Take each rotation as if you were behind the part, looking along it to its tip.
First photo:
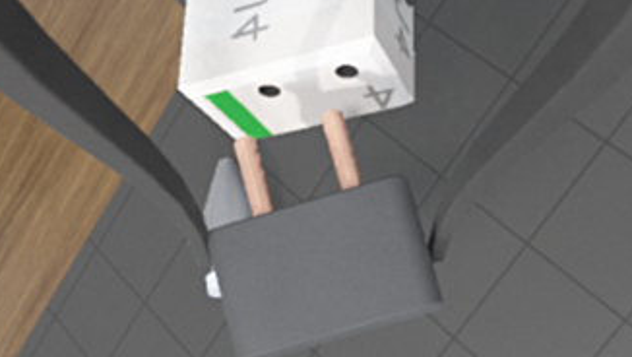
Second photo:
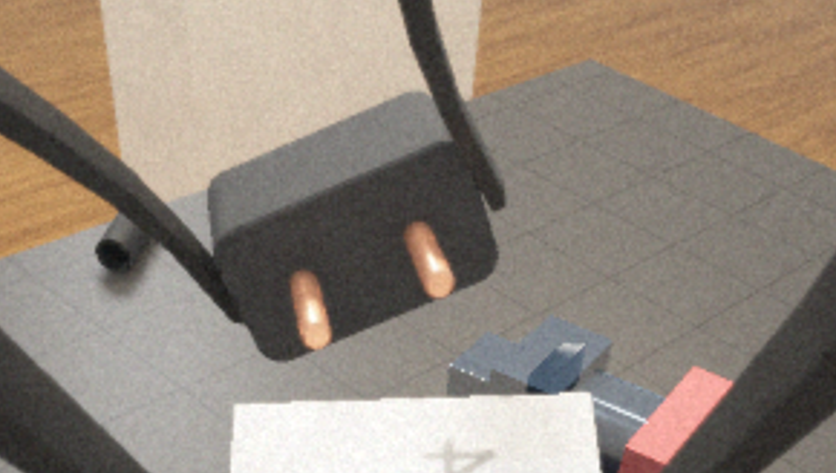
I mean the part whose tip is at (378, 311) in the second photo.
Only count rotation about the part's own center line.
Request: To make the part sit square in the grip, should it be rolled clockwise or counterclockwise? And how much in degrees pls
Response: 8° clockwise
